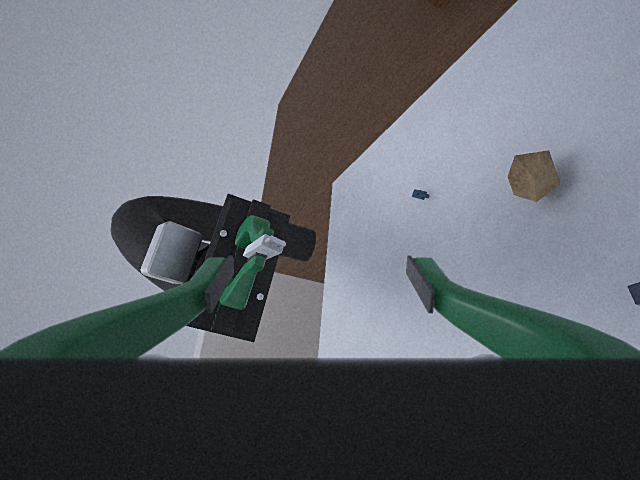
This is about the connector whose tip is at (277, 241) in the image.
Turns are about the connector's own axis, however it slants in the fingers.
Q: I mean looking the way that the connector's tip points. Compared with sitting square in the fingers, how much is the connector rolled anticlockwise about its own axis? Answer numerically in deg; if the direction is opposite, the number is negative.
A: 5
